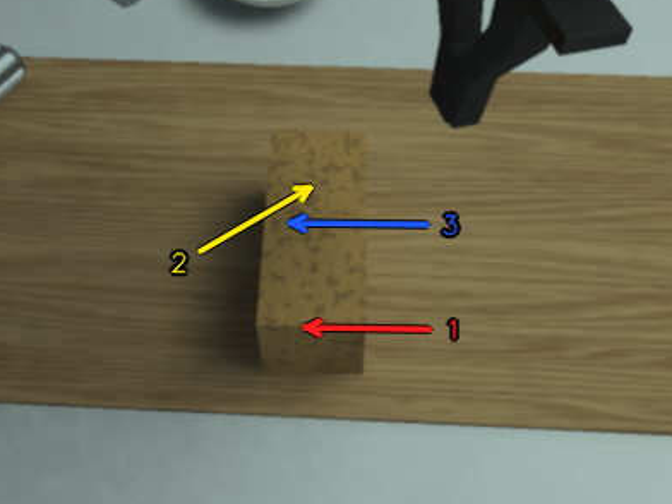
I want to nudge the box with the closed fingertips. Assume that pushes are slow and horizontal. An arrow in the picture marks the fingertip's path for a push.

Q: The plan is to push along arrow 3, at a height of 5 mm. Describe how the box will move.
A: It slides, and turns counterclockwise by about 40° (seen from above).
